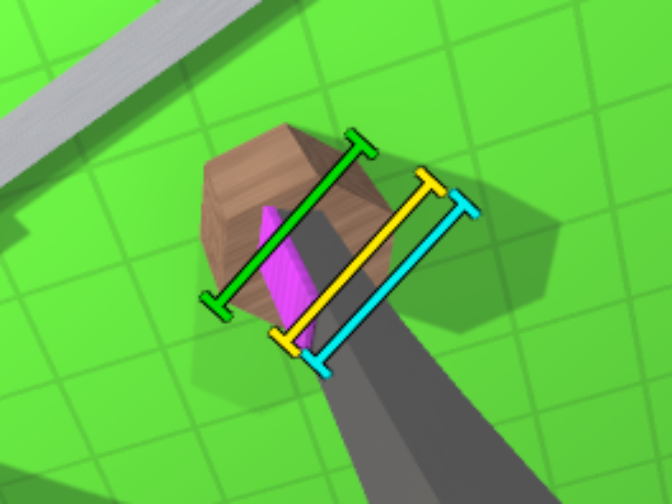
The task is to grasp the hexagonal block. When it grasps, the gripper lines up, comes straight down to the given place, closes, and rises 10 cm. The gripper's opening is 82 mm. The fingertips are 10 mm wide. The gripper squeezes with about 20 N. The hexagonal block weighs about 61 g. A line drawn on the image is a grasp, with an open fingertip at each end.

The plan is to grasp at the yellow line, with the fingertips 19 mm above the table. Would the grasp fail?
Yes
